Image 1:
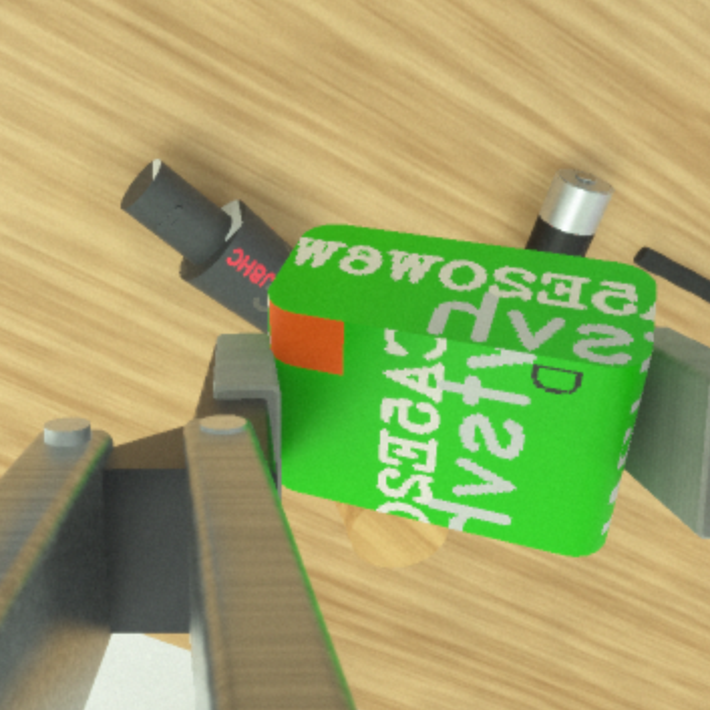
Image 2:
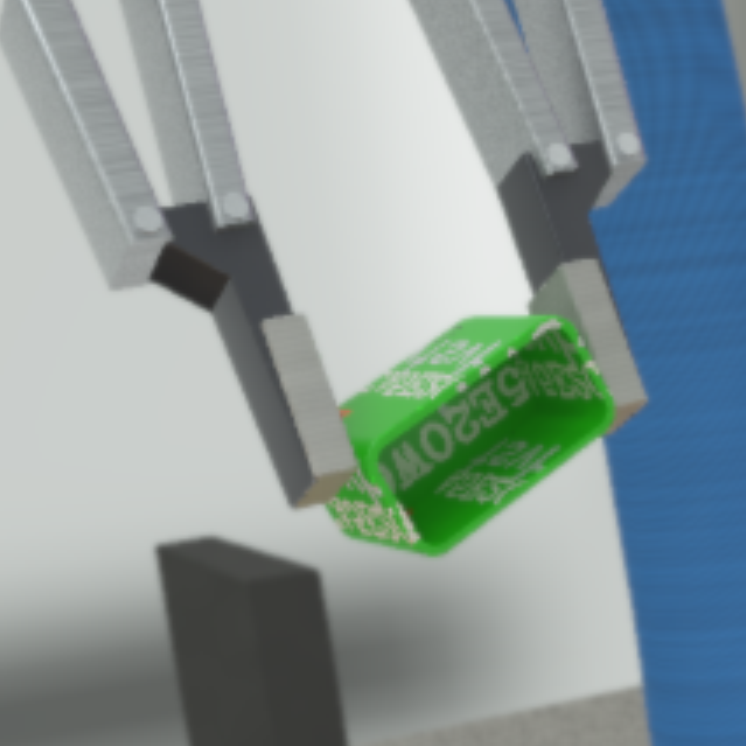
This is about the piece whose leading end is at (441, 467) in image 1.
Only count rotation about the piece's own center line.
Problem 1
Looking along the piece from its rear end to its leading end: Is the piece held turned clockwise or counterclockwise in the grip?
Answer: Clockwise
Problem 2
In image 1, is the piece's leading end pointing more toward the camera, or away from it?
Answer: Away
